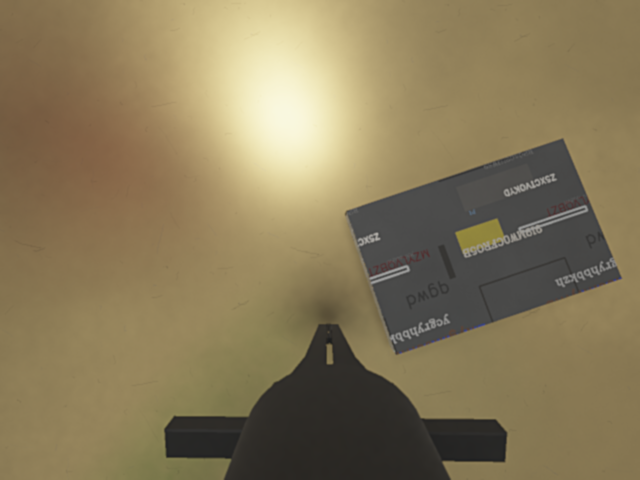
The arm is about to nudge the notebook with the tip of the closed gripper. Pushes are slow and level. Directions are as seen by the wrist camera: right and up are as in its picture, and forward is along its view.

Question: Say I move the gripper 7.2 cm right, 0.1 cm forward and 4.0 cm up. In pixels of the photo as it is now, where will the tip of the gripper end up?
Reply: (435, 266)

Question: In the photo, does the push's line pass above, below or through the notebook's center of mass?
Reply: Through it

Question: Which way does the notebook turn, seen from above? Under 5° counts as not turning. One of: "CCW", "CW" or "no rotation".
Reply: no rotation
